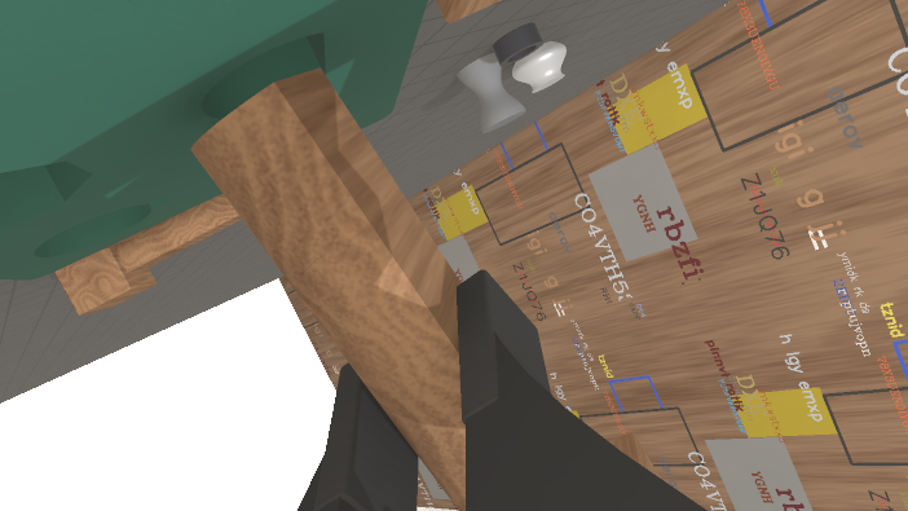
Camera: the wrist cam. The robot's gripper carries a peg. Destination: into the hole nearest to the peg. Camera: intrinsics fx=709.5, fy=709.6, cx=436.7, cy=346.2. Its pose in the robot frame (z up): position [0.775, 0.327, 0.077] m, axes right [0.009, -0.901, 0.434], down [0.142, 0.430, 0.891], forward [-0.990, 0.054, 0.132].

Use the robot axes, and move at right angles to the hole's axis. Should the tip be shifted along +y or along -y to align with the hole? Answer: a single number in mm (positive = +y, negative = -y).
-3.2
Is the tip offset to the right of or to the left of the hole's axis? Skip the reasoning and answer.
left
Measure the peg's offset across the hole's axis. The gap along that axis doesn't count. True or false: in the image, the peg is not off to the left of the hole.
False
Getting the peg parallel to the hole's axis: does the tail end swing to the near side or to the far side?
near side
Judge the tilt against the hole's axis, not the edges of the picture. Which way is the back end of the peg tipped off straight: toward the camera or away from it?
The back end is tipped away from the camera.
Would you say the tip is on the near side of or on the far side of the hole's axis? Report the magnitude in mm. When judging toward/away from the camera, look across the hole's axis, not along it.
near side, 2.8 mm
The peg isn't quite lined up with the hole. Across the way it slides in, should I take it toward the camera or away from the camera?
away
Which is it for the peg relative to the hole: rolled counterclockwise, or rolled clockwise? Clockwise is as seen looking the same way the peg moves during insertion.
counterclockwise
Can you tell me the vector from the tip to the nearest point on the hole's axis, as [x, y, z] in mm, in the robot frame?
[-3.1, -3.2, 0.0]
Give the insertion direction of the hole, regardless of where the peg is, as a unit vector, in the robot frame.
[0.00, 0.00, -1.00]
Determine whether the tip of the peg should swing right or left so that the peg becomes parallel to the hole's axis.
right
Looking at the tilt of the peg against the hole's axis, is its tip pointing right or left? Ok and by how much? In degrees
left, 8.7°
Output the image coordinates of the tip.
(262, 102)
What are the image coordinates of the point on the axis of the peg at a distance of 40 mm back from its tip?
(433, 349)
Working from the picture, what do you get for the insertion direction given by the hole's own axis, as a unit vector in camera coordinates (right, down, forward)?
[-0.43, -0.89, -0.13]
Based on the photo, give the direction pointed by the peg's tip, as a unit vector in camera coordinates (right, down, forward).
[-0.54, -0.79, -0.30]
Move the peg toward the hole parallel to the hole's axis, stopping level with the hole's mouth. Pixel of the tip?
(252, 82)
